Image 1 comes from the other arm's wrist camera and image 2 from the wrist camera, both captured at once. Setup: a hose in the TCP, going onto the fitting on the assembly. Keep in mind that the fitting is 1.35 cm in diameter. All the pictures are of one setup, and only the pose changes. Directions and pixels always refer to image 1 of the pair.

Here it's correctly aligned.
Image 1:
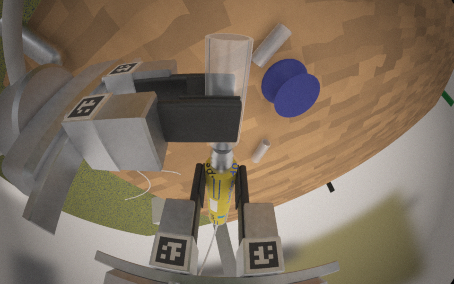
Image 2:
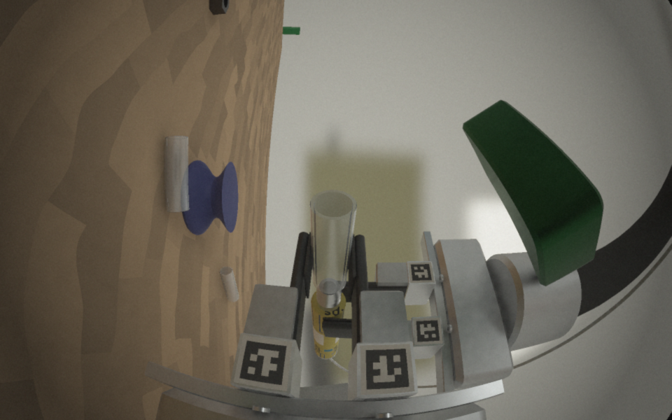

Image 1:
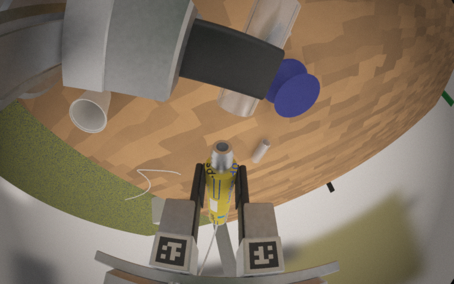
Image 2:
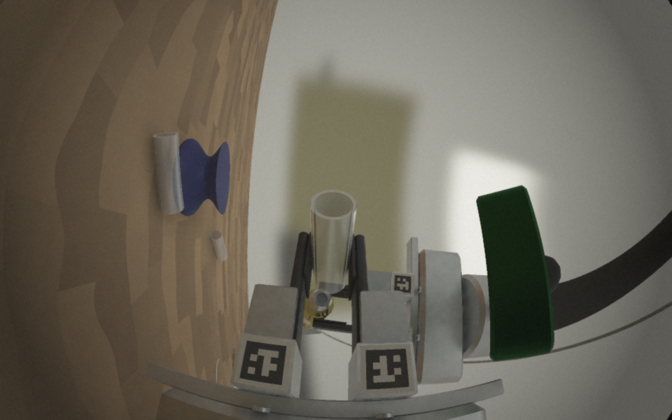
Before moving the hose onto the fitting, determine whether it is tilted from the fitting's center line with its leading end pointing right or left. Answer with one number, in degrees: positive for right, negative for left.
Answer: -15
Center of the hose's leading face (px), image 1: (234, 106)
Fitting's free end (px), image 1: (222, 146)
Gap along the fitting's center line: 0.026 m
